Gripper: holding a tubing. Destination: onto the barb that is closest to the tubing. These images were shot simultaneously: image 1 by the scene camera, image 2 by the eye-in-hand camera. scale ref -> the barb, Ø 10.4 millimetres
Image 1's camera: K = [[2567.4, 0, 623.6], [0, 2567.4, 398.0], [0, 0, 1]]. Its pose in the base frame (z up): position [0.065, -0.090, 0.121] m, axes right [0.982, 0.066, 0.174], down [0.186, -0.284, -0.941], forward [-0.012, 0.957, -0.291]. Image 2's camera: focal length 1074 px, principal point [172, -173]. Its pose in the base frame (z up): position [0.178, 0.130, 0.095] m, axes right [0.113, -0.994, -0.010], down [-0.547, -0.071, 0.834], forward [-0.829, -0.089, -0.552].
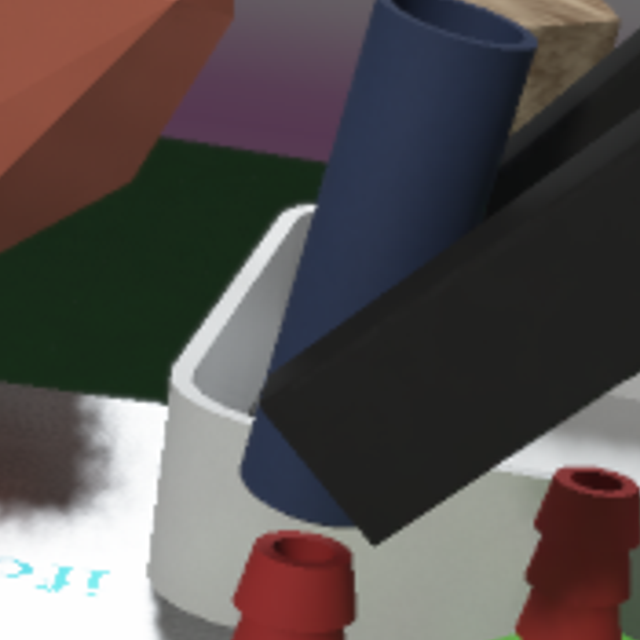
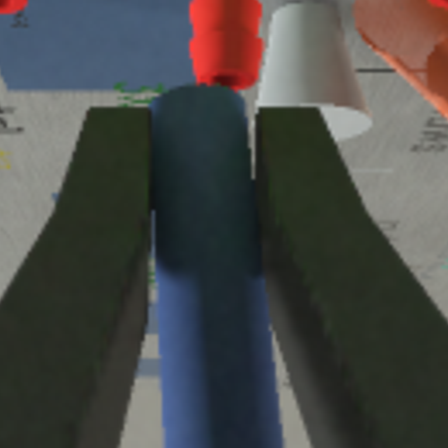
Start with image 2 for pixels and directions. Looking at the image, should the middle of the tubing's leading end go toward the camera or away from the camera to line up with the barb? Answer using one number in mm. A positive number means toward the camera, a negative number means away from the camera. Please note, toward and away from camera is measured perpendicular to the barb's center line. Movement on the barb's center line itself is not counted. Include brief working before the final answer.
Image 2: leading end at [196, 106], barb at [227, 80]
Image 1: leading end at [314, 492], barb at [303, 549]
Let g be the gap along the axis, d the offset away from image 2's camera, and s the offset to the right in image 2
s ≈ -4.1 mm
In image 2 it looks 3.2 mm out along the axis: 0.94 g + 0.35 d + 0.01 s = 3.2
In image 1 it looks 0.2 mm across the axis (right is positive): -1.0 d + 0.02 s = 0.2
Solving: g = 3.6 mm, d = -0.3 mm
Answer: -0.3
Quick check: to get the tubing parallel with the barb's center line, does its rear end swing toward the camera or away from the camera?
away
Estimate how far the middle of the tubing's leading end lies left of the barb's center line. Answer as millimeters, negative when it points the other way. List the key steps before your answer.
Leading end at [196, 106], barb at [227, 80]
Gap along the axis ≈ 3.6 mm
Pushed straight on, it lands at [196, 80]
Its miss has a component of 30.5 px left
Scale that way ≈ 7.37 px/mm
Offset = 30.5 / 7.37 = 4.1 mm
Answer: +4.1
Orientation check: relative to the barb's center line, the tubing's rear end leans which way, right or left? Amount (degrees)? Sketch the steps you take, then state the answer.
Leading end at [196, 106]
30 mm back along its center line: [215, 345]
If it were straight, that would be at [197, 353]
The difference has a component of 18.7 px right
At about 8.55 px/mm, that's 18.7 / 8.55 = 2.2 mm
Its rear end leans asin(2.2 / 30) = 4° that way, so its leading end points left
Answer: 4 degrees right
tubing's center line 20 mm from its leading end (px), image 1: [380, 275]
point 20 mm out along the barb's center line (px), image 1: [338, 319]
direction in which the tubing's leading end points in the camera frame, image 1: [-0.31, 0.89, 0.34]
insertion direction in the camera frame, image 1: [-0.17, 0.94, 0.29]
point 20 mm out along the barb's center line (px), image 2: [230, 234]
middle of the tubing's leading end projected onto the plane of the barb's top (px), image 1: [308, 531]
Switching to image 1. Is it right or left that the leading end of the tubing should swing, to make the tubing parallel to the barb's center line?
right
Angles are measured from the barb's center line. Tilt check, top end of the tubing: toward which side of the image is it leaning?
Right
